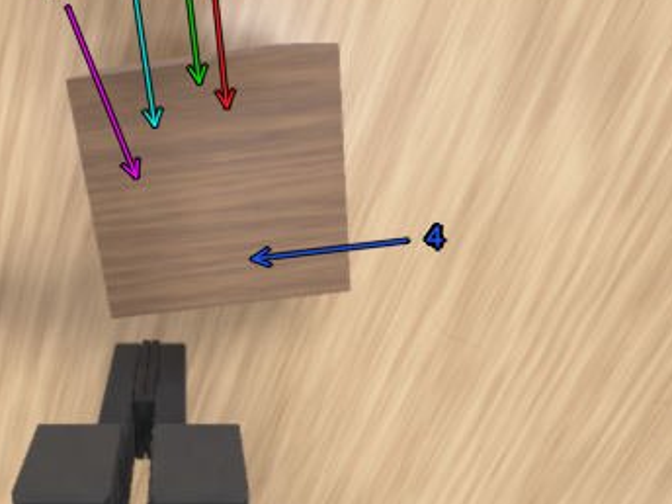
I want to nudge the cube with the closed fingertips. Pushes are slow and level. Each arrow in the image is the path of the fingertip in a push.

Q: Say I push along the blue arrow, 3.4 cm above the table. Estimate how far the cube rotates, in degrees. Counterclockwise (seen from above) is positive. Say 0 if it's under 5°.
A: -30

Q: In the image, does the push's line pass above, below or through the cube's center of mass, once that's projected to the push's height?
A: Below it

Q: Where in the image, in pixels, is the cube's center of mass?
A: (209, 160)

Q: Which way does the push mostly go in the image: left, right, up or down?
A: left
